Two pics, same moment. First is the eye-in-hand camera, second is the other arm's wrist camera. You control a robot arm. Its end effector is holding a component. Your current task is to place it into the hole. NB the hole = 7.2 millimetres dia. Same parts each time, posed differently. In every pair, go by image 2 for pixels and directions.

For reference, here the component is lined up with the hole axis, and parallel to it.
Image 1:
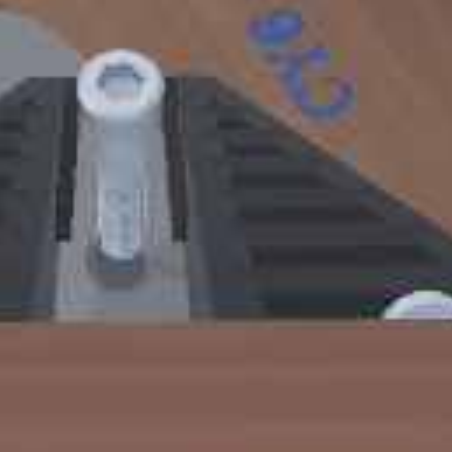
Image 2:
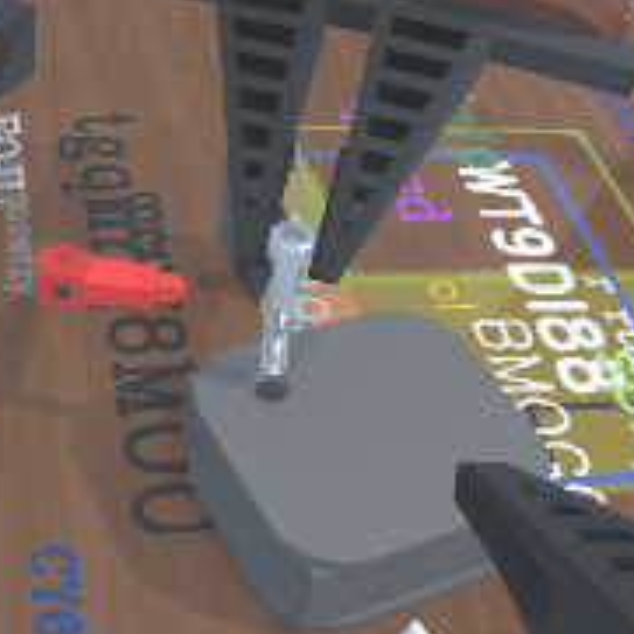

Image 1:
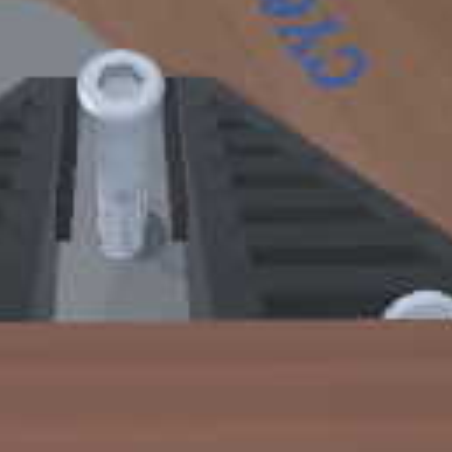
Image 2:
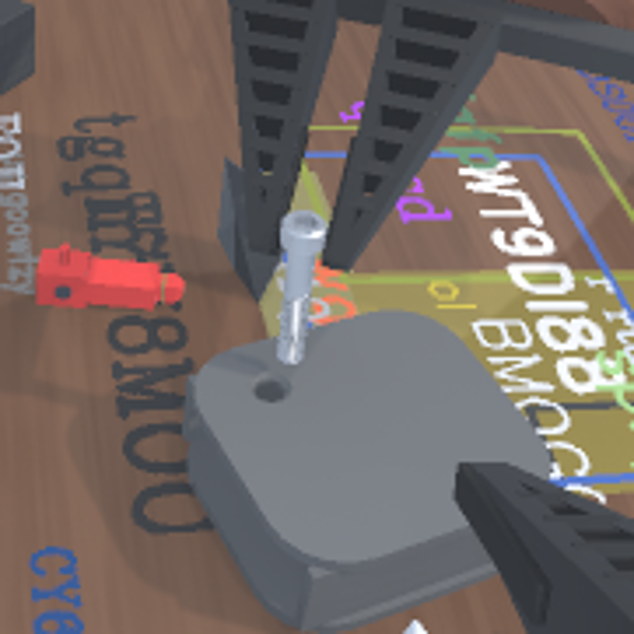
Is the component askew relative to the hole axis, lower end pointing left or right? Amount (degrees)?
right, 2°
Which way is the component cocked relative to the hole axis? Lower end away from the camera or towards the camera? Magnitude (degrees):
towards, 1°
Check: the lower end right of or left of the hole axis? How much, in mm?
right, 3 mm
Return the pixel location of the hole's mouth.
[269, 386]
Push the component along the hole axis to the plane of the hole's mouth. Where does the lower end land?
[286, 376]
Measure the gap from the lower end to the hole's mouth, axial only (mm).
6 mm

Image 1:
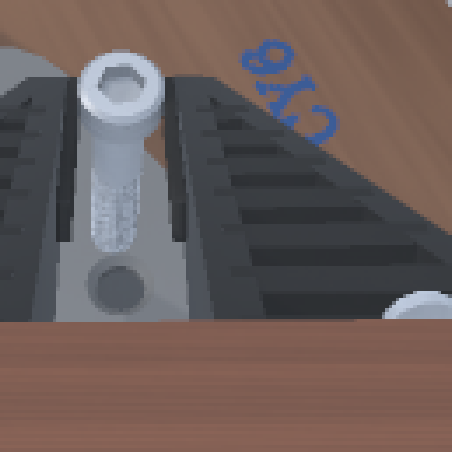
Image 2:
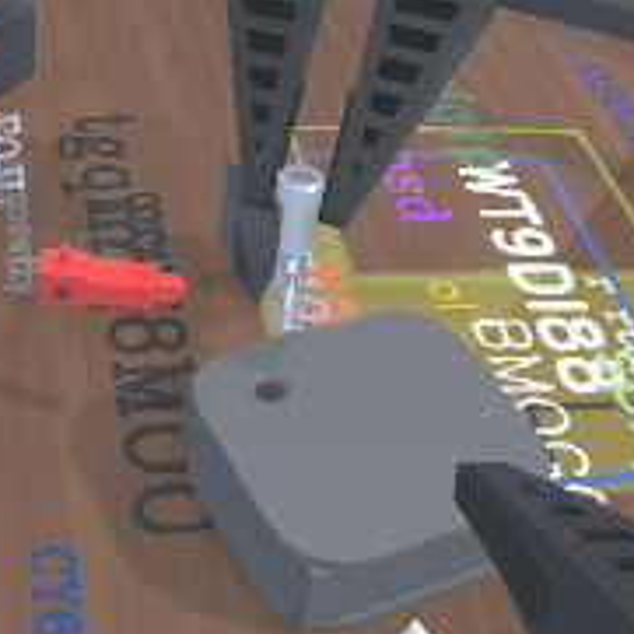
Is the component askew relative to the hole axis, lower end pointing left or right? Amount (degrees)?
right, 2°
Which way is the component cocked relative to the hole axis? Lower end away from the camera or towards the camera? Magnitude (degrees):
towards, 2°
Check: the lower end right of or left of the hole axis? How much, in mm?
right, 1 mm
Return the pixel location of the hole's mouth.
[269, 386]
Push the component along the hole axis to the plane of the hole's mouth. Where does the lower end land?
[274, 383]
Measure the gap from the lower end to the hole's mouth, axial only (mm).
19 mm

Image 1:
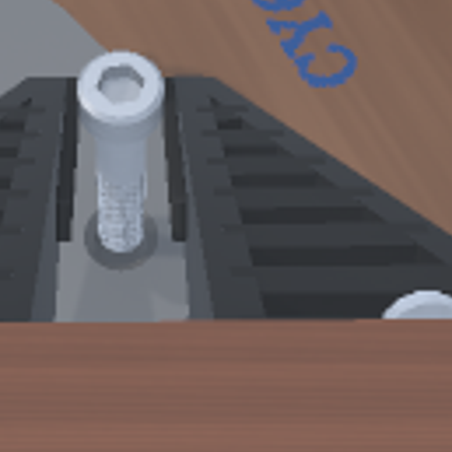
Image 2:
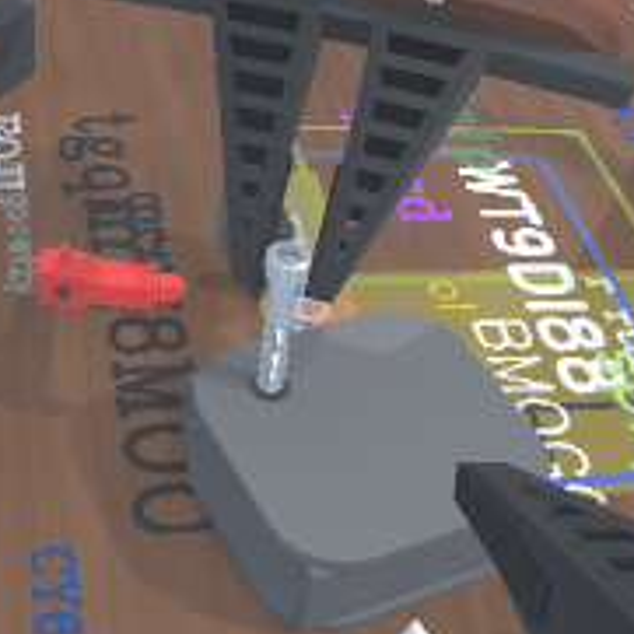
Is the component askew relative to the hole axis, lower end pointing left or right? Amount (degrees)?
0°
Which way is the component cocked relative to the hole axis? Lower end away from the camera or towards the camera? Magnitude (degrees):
0°
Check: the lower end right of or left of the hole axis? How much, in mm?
0 mm
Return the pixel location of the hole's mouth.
[269, 386]
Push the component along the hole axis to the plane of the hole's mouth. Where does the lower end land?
[269, 386]
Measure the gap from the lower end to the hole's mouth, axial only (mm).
1 mm
